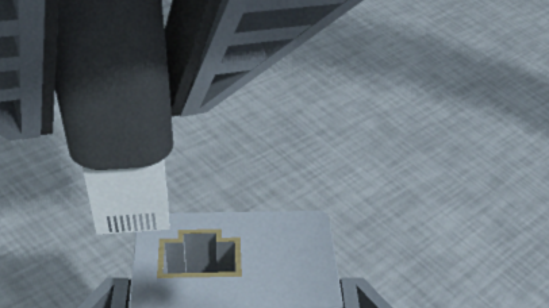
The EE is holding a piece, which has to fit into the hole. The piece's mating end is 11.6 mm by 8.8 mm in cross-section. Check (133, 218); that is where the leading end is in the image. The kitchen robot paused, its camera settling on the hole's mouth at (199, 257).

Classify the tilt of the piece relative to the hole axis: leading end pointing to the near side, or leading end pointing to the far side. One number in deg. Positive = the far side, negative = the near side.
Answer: 0
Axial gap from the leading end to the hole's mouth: 0.009 m
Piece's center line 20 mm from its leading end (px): (117, 114)
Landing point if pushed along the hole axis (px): (139, 258)
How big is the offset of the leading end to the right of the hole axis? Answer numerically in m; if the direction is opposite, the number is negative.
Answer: -0.010
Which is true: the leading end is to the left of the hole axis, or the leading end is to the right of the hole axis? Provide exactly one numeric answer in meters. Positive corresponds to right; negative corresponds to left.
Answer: -0.010
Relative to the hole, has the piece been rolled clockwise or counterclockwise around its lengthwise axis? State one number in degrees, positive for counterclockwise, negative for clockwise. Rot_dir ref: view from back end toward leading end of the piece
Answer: +4
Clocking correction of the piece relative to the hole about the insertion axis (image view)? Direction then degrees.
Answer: CW 4 deg
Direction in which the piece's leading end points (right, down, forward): [0.00, 0.63, 0.78]
